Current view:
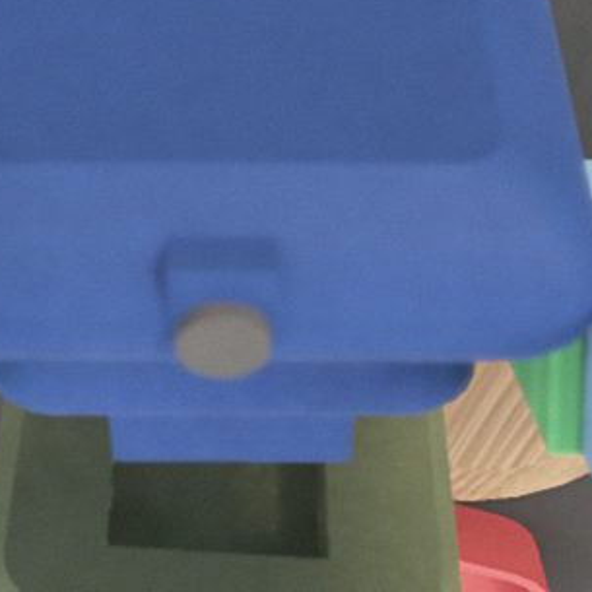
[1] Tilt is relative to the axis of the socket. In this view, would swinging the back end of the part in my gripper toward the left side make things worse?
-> Yes

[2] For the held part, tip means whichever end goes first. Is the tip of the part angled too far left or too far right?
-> Too far right

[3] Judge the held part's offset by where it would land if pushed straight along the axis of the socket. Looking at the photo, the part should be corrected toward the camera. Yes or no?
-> No
